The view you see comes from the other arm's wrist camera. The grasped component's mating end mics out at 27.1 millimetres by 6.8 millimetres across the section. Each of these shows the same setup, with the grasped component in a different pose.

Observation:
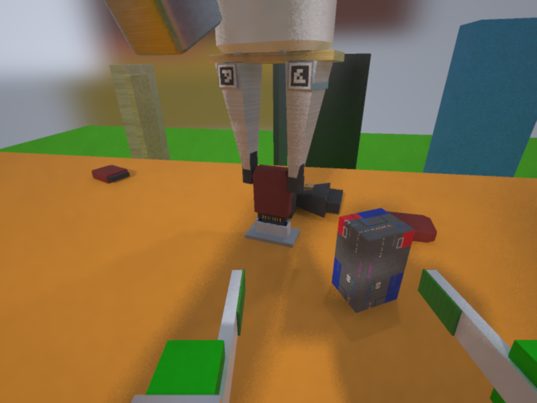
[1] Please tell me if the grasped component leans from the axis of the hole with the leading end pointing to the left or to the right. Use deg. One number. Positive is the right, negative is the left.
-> 0.1
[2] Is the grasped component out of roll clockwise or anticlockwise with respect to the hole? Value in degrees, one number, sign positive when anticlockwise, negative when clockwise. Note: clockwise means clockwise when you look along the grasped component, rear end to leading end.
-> 0.0
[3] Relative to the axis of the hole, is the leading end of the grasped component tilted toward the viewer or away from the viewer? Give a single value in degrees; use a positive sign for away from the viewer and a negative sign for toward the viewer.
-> 0.1
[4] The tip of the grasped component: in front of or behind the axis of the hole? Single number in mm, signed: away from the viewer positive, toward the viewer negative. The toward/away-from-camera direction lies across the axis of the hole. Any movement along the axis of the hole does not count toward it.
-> 0.0
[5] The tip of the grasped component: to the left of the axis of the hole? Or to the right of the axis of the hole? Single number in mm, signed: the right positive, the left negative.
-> 0.2
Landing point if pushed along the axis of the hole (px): (272, 221)
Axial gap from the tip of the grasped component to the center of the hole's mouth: 2.6 mm

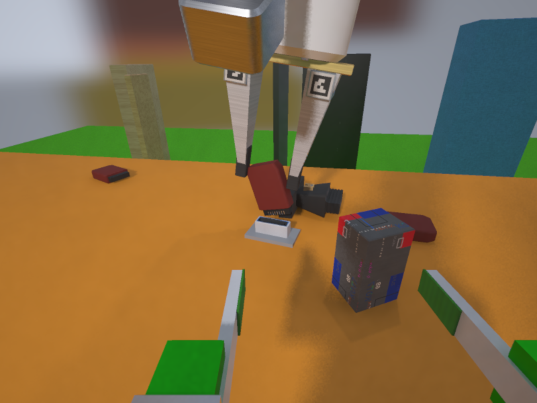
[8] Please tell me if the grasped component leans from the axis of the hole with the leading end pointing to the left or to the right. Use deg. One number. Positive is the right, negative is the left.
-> 16.2
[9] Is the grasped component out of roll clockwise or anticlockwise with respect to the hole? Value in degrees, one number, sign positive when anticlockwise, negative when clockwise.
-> -6.0
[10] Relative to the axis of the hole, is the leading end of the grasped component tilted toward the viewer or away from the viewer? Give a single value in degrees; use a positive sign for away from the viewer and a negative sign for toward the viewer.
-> -5.7
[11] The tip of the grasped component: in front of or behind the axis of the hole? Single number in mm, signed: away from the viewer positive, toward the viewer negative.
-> 6.2
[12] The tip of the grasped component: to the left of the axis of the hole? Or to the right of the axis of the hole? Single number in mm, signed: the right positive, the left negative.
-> 5.3
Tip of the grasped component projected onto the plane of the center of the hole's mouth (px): (278, 217)
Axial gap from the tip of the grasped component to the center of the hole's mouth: 4.8 mm
